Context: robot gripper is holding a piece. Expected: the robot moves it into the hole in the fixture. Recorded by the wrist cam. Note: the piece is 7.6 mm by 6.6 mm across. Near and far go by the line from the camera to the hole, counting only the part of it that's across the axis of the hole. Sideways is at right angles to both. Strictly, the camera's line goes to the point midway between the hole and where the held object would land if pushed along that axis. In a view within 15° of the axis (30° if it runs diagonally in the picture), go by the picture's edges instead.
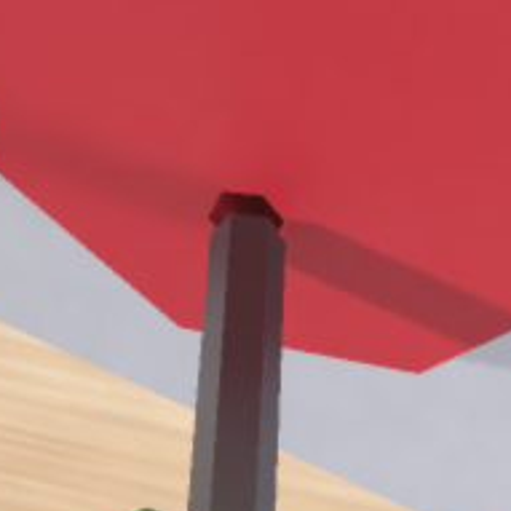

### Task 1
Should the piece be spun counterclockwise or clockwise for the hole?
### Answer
Counterclockwise

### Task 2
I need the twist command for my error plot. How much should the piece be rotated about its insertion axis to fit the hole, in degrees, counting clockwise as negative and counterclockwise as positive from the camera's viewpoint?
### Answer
13°

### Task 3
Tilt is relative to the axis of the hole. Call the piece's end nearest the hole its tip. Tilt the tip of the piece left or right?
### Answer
Right
